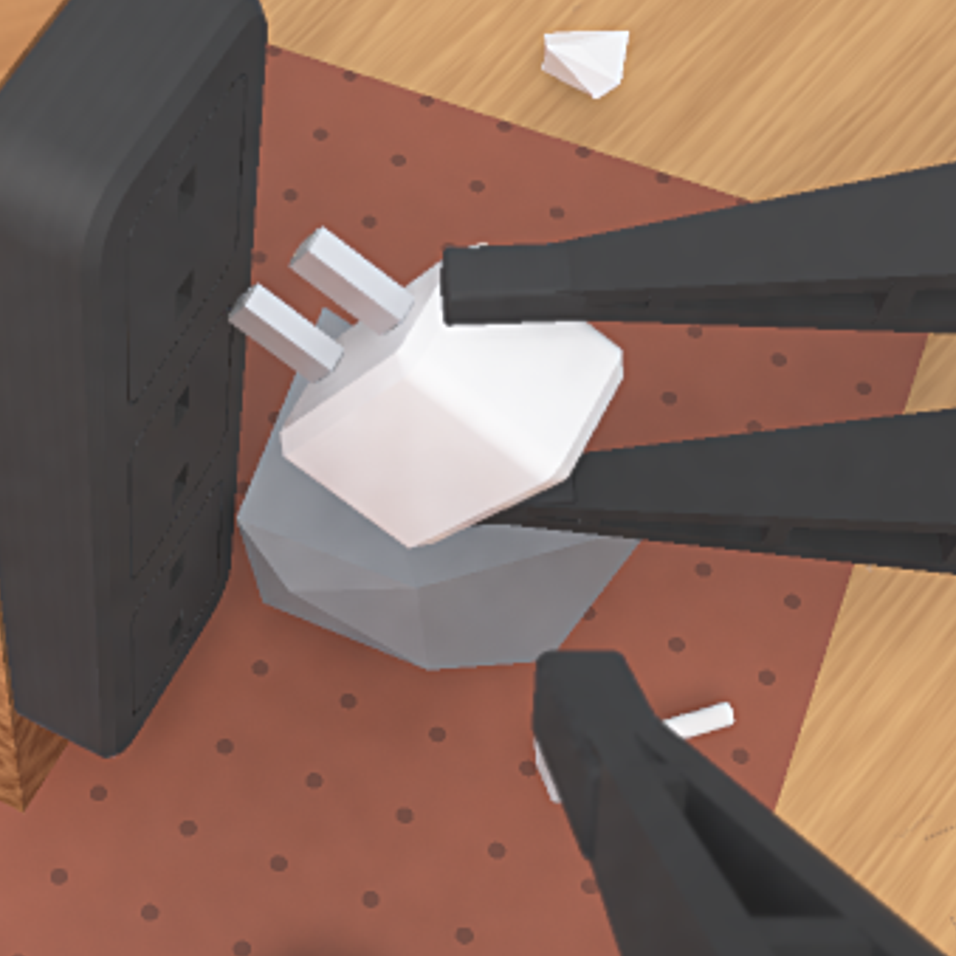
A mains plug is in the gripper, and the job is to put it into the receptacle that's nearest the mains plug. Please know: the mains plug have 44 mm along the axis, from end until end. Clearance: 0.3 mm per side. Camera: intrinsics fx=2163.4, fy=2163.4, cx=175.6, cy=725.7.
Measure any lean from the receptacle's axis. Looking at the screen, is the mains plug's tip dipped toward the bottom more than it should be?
No

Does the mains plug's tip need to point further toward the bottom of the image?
Yes

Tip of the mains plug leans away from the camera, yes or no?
No

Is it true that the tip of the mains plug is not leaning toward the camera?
No

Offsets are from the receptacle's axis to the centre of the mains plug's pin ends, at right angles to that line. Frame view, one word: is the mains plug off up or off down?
up
